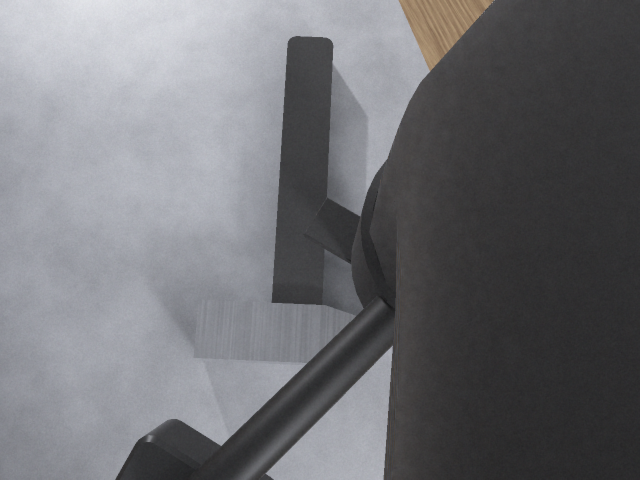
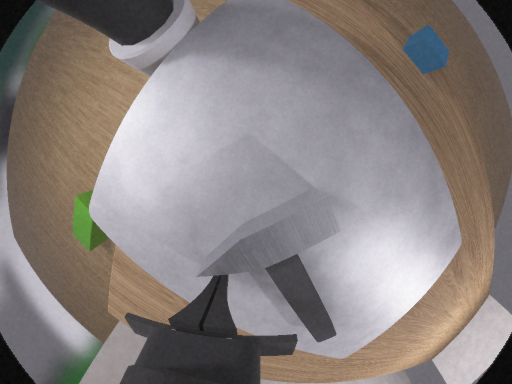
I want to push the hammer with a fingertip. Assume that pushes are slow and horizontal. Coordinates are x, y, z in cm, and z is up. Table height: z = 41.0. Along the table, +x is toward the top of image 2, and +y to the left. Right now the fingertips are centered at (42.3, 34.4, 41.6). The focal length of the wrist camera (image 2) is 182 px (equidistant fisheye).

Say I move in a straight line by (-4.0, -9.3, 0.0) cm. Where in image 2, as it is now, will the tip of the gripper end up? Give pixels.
(312, 300)

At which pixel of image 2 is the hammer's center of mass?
(276, 243)

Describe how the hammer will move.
It slides, and turns counterclockwise by about 15° (seen from above).

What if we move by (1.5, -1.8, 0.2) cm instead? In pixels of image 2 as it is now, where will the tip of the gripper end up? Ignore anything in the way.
(240, 263)

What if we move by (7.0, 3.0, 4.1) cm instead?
(156, 221)

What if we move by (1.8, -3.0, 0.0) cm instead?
(253, 260)
